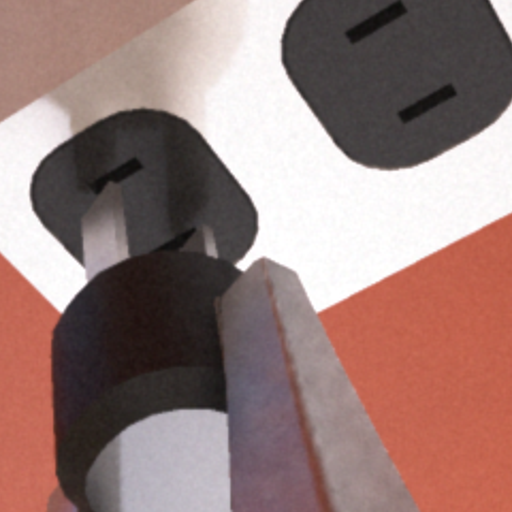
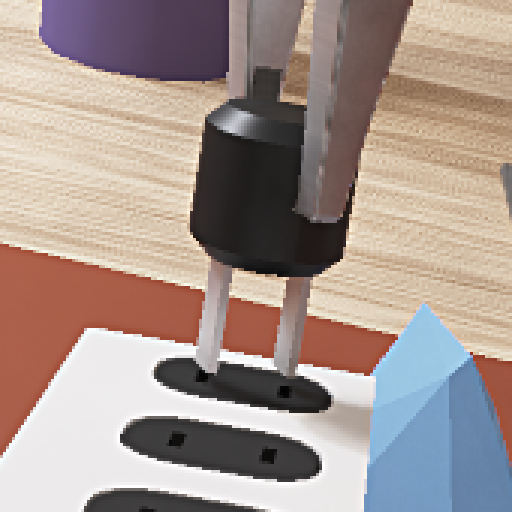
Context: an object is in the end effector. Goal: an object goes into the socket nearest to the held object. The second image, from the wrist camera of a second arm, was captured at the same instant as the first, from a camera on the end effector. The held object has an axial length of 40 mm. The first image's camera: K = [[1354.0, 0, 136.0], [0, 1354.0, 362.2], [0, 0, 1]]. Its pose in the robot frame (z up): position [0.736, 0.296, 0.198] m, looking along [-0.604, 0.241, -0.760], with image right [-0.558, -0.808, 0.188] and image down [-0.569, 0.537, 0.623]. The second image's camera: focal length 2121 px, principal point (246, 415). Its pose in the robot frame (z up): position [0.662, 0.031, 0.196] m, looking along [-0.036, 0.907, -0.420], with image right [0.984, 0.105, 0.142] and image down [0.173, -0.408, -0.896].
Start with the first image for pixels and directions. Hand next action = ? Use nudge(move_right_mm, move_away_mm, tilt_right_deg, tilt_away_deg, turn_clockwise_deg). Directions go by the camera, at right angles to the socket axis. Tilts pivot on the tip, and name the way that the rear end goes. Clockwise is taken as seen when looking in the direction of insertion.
nudge(0.1, -0.2, -1, 0, 24)
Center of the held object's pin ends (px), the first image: (147, 222)
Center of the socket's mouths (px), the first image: (146, 211)
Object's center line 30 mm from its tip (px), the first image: (170, 404)
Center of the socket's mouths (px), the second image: (243, 384)
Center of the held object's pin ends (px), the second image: (244, 372)
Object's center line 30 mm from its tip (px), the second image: (276, 178)
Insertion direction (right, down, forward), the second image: [-0.16, 0.95, 0.28]
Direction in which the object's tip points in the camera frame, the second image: [-0.16, 0.94, 0.29]
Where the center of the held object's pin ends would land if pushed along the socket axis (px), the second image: (242, 383)
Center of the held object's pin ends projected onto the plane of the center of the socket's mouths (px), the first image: (145, 212)
